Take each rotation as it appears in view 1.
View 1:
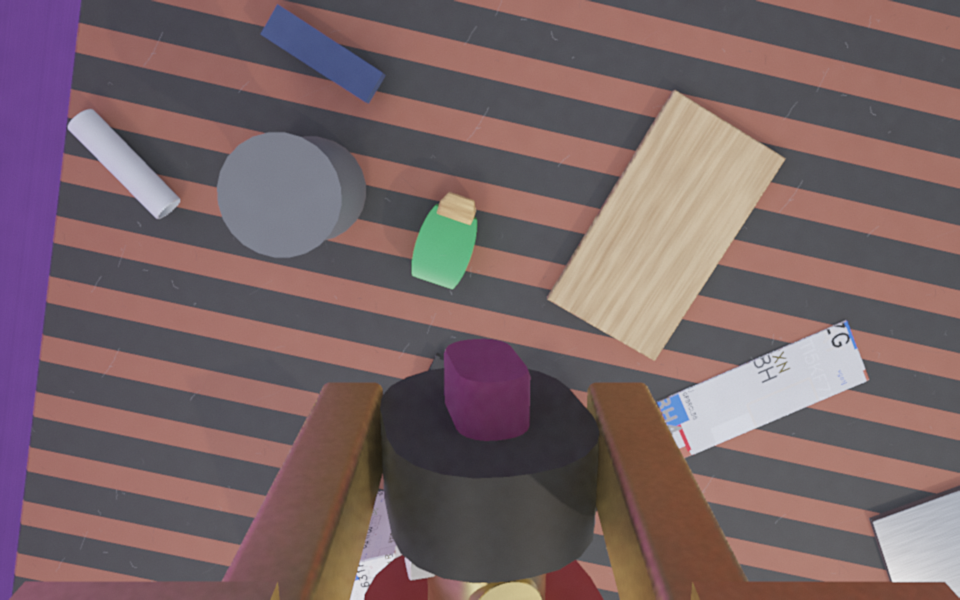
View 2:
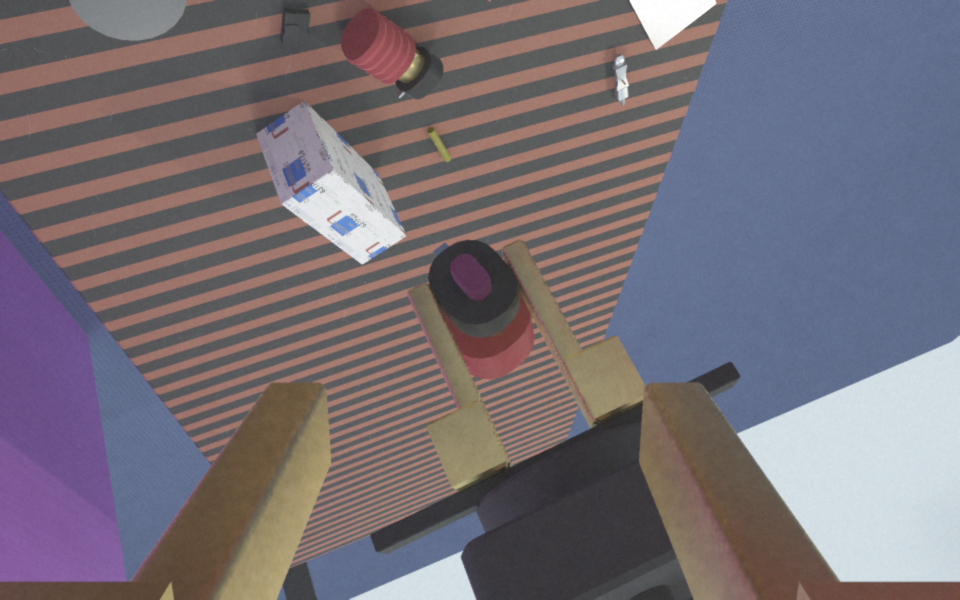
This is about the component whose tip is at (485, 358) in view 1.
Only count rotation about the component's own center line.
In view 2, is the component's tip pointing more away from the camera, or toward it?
toward

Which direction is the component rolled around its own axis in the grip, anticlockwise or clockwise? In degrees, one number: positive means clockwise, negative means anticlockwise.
-14

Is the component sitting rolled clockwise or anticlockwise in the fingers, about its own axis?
anticlockwise

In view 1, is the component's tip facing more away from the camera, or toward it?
toward
